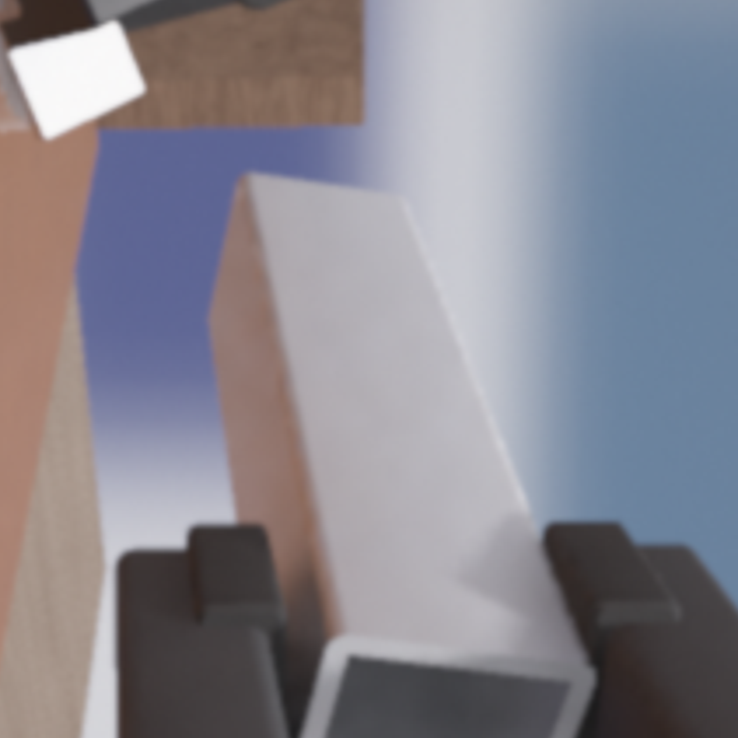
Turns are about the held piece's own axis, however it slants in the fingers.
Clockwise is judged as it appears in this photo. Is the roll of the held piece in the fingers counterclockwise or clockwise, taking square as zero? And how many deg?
9.2 degrees clockwise

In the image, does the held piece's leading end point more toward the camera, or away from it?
Away

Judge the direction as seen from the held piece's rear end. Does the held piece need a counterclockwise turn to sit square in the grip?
Yes
